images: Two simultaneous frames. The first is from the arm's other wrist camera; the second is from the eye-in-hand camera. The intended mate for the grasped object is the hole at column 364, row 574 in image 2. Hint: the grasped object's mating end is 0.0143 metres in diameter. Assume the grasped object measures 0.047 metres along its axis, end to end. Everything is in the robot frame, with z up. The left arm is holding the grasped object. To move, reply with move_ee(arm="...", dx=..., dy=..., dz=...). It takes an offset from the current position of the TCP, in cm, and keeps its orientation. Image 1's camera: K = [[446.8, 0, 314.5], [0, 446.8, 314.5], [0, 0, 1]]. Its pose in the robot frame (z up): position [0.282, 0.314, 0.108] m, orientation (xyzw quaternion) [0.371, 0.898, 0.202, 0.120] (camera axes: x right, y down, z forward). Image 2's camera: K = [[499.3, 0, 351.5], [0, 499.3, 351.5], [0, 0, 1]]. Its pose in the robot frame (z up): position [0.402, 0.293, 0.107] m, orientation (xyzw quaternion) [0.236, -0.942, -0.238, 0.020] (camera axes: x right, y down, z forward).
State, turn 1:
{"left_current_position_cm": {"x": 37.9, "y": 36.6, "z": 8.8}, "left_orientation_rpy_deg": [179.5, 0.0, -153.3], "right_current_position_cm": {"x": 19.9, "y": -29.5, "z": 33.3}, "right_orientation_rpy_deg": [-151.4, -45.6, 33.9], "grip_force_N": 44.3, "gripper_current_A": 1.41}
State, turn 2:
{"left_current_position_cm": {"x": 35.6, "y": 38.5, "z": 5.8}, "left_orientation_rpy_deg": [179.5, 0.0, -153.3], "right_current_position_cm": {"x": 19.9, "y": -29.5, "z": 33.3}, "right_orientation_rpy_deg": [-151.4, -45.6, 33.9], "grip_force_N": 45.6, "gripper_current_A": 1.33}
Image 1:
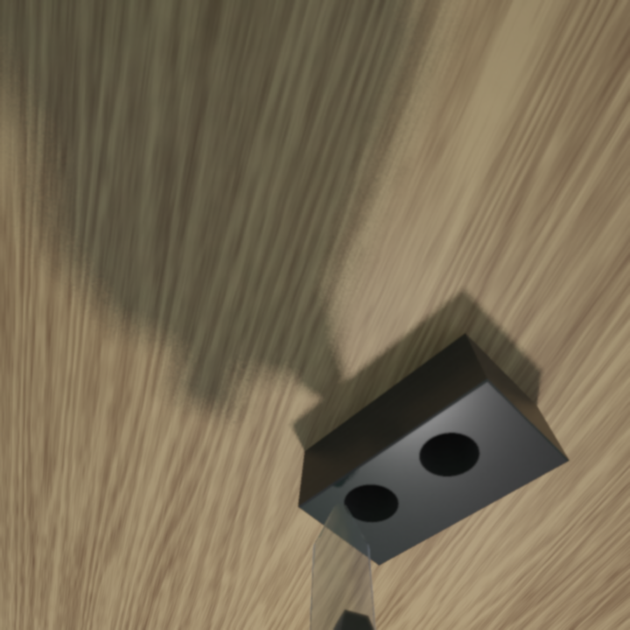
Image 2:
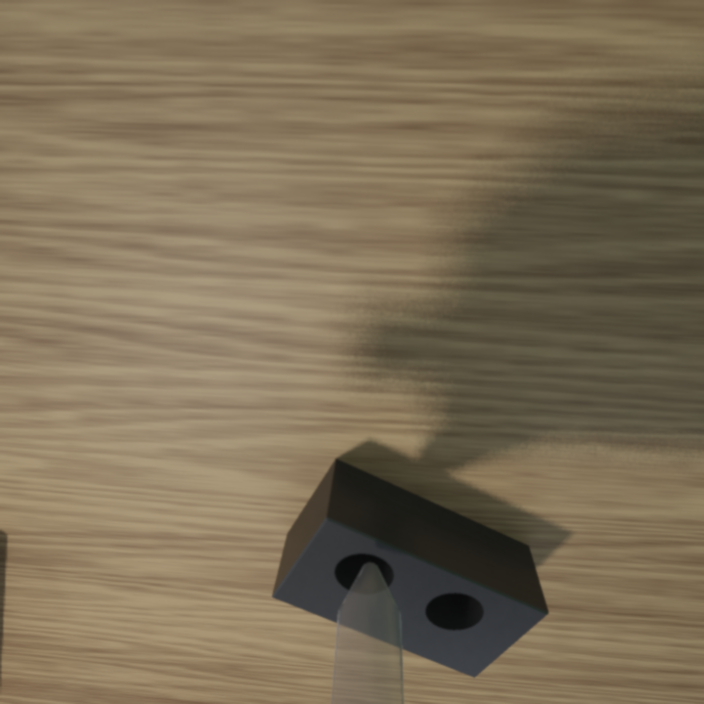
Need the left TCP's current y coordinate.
38.5 cm
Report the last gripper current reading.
1.33 A
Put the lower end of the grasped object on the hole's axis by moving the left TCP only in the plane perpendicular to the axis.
move_ee(arm="left", dx=-0.3, dy=1.0, dz=0.0)
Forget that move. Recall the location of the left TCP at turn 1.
{"x": 37.9, "y": 36.6, "z": 8.8}
